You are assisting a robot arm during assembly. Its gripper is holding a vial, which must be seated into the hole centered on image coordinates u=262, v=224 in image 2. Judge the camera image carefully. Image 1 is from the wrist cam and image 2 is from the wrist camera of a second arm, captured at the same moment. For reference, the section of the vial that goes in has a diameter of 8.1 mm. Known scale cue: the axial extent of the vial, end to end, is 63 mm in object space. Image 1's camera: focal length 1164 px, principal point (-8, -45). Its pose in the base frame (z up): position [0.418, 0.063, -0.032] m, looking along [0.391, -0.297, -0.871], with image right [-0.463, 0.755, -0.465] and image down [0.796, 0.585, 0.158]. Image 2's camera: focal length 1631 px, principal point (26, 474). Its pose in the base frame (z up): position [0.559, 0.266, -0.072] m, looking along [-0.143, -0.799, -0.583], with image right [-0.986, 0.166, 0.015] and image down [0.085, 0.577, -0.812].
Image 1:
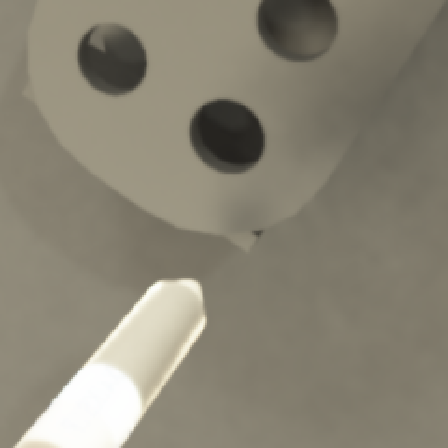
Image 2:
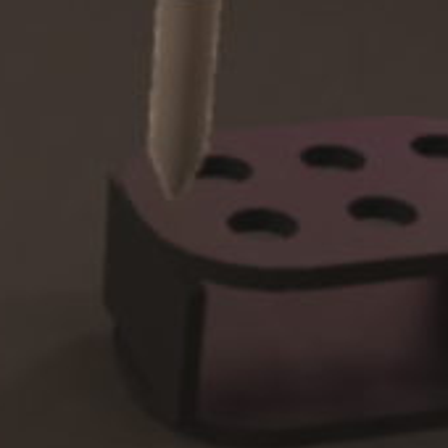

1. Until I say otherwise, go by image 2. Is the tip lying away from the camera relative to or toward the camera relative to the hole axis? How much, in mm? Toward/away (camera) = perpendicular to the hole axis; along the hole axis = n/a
13 mm toward
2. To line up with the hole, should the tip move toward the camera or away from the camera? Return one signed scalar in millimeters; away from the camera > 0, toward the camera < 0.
+13
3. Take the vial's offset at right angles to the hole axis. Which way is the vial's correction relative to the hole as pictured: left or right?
Right
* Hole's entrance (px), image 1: (226, 136)
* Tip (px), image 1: (192, 287)
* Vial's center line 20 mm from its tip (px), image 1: (140, 355)
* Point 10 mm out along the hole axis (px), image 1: (204, 158)
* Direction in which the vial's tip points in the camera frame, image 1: [0.46, -0.16, 0.87]
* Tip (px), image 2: (174, 198)
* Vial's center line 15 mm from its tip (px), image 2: (181, 97)
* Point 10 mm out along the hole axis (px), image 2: (269, 162)
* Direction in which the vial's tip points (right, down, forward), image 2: [-0.01, 0.81, 0.58]
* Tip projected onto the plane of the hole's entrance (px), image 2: (169, 258)
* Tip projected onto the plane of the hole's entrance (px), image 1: (214, 260)
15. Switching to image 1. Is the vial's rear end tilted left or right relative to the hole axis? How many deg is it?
0°
